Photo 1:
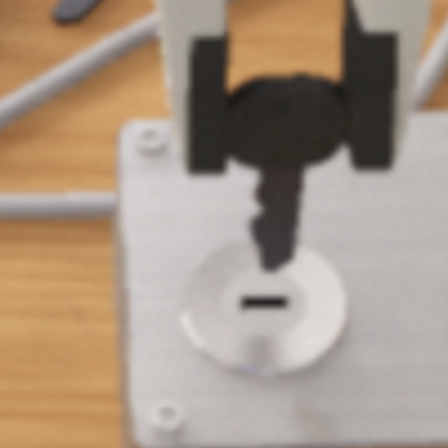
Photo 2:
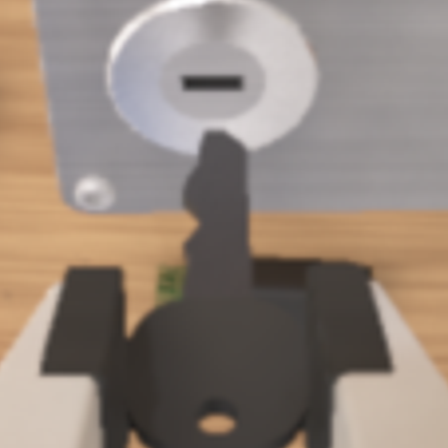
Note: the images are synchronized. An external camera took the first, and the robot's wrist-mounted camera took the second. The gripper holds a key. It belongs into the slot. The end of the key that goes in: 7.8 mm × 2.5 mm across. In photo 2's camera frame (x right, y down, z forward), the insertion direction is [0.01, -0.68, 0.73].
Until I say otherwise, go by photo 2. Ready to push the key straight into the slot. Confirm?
Yes. It's lined up and straight, so slide it straight in.
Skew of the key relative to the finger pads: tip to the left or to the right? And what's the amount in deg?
0°
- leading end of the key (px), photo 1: [268, 266]
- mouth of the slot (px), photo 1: [264, 303]
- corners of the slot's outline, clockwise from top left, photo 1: [239, 296], [288, 295], [289, 309], [240, 310]
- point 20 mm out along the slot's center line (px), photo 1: [272, 227]
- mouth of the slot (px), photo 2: [212, 82]
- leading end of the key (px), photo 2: [214, 135]
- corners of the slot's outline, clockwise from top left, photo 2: [181, 74], [244, 74], [244, 90], [181, 90]
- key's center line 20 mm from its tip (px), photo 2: [215, 262]
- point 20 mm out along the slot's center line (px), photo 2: [213, 196]
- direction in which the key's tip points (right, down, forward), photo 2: [0.00, -0.68, 0.73]
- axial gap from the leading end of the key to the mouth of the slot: 10 mm
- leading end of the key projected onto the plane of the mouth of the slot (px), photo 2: [213, 82]
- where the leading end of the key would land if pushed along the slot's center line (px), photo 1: [265, 303]
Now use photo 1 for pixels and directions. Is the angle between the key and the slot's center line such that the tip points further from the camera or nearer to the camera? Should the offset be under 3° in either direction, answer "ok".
ok
